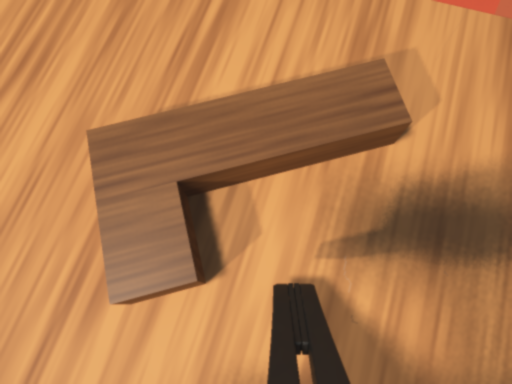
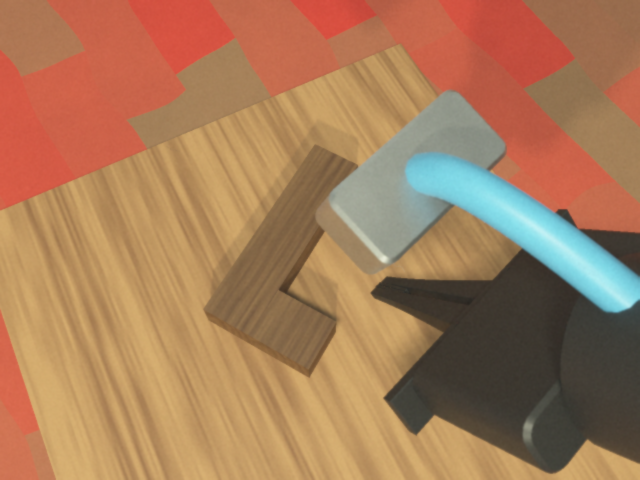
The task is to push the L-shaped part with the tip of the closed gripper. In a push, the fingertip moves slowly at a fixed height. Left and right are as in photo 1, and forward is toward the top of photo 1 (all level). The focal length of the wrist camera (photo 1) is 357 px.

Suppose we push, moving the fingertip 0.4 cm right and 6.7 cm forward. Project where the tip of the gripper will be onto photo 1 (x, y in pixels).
[298, 110]

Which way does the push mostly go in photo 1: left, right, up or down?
up

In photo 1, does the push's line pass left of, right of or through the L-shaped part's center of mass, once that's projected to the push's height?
Right of it

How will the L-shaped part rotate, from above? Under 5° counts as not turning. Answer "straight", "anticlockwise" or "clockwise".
anticlockwise
